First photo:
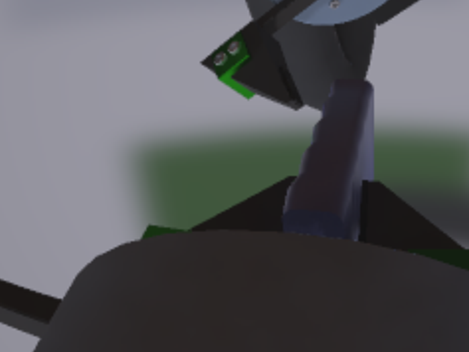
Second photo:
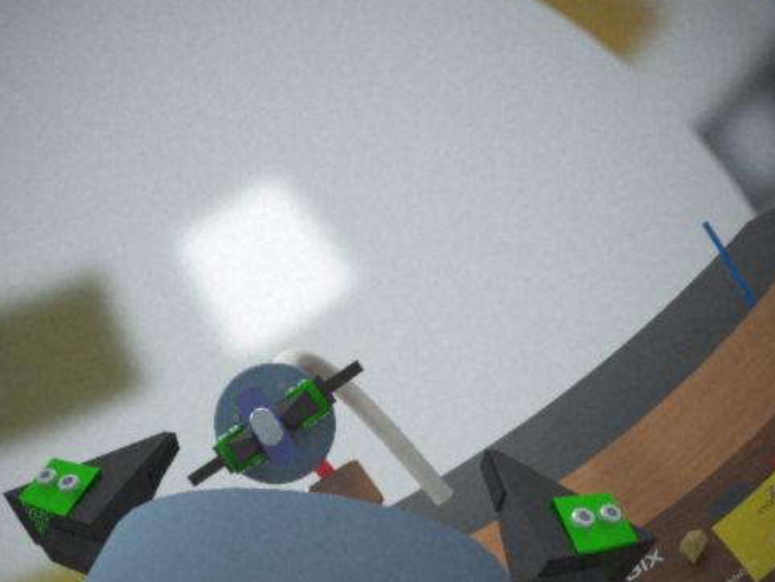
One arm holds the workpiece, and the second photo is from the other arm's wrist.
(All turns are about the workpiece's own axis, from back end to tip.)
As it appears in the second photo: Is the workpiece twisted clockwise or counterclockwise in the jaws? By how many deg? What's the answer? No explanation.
Clockwise, 3°
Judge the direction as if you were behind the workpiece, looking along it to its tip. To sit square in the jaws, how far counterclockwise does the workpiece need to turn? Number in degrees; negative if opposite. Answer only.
-3
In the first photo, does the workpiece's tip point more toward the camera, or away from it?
Away
